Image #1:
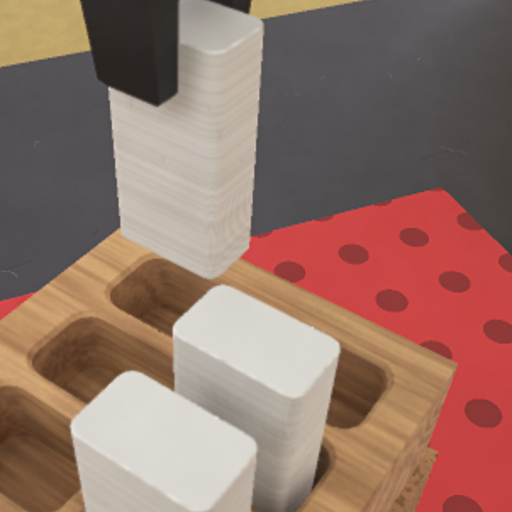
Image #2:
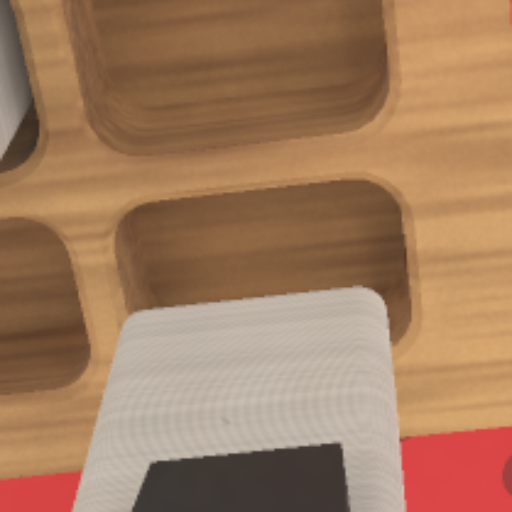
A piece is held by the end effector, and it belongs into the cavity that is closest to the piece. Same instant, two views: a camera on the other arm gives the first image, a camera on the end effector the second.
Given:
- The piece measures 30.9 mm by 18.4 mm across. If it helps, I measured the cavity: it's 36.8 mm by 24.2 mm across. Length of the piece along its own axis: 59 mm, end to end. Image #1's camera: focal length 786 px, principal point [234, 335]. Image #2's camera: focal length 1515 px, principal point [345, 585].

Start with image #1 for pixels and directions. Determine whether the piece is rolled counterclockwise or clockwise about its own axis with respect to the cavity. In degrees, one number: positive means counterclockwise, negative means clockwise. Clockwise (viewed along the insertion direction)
0
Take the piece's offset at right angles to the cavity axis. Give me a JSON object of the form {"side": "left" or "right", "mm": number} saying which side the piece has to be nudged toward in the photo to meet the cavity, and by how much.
{"side": "left", "mm": 1.6}
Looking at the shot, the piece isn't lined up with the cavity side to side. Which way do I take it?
Left
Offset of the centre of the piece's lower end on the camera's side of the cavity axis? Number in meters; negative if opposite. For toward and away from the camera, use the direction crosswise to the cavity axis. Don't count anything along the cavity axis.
-0.0018
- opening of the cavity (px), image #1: [179, 298]
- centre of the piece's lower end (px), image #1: [185, 239]
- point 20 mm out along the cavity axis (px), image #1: [179, 242]
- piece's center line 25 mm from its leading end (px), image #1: [184, 157]
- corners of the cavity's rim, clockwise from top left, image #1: [100, 295], [155, 249], [259, 302], [208, 354]
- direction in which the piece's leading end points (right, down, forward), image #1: [-0.04, 0.68, 0.73]
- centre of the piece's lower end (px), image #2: [260, 369]
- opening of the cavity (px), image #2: [264, 284]
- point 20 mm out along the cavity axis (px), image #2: [258, 352]
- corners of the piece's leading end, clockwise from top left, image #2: [115, 311], [383, 282], [398, 424], [145, 450]
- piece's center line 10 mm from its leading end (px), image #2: [257, 408]
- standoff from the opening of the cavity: 0.0195 m
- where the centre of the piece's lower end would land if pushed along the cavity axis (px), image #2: [266, 302]
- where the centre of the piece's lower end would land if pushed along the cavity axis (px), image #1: [185, 294]
